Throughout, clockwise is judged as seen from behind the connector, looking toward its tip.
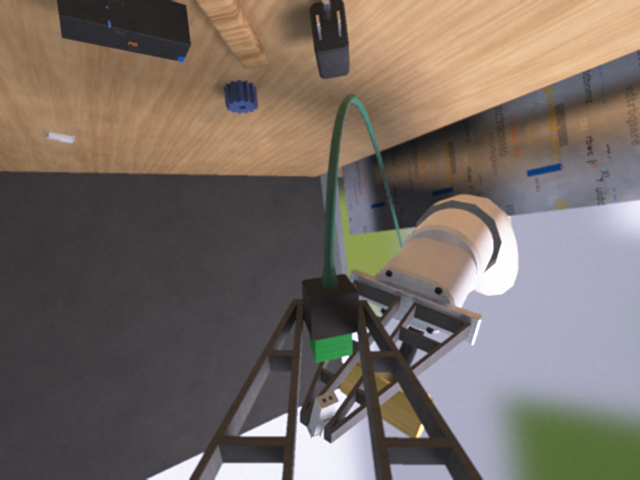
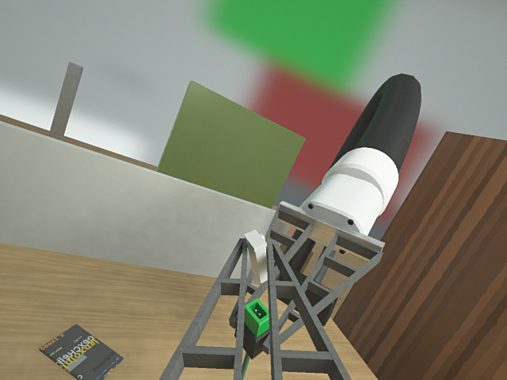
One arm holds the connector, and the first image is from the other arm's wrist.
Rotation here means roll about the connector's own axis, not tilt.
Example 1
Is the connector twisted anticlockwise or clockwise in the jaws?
Anticlockwise

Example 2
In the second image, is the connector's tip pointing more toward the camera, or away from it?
Away

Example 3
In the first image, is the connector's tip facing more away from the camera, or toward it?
Toward

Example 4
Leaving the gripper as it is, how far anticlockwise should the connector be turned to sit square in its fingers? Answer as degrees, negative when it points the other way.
-28
